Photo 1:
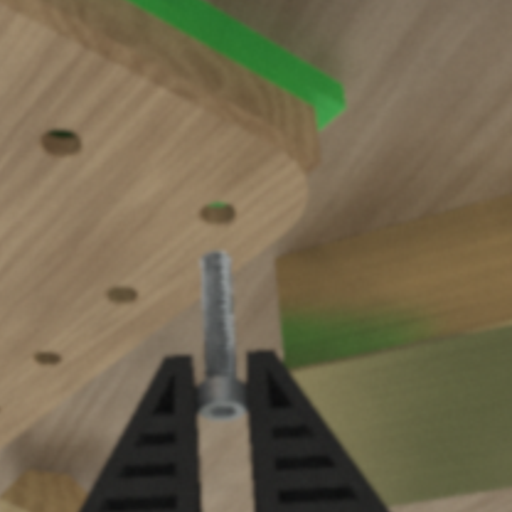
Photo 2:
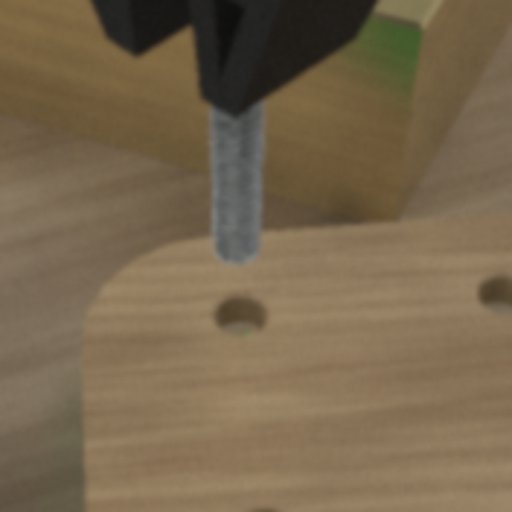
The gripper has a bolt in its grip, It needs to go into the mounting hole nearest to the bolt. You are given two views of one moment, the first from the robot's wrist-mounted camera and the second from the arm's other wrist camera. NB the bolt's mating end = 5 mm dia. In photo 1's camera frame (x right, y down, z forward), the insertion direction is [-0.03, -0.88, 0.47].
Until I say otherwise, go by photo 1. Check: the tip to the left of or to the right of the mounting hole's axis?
left
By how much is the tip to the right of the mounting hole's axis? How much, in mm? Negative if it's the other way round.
-0.7
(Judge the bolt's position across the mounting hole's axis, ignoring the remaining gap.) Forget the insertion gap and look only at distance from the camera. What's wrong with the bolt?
Too close to the camera.
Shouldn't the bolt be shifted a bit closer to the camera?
No
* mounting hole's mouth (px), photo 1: (218,215)
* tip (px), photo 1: (216,258)
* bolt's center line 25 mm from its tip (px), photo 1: (221,396)
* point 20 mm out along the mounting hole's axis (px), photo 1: (223,316)
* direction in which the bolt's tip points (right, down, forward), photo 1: [-0.02, -0.88, 0.47]
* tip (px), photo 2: (236,249)
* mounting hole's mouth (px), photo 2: (240,313)
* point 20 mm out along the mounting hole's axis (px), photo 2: (241,149)
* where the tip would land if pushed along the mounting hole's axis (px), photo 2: (236,322)
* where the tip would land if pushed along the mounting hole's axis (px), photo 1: (213,210)
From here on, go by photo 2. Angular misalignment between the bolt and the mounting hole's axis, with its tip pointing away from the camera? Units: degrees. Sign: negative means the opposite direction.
0
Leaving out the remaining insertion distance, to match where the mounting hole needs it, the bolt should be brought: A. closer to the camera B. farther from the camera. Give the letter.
B
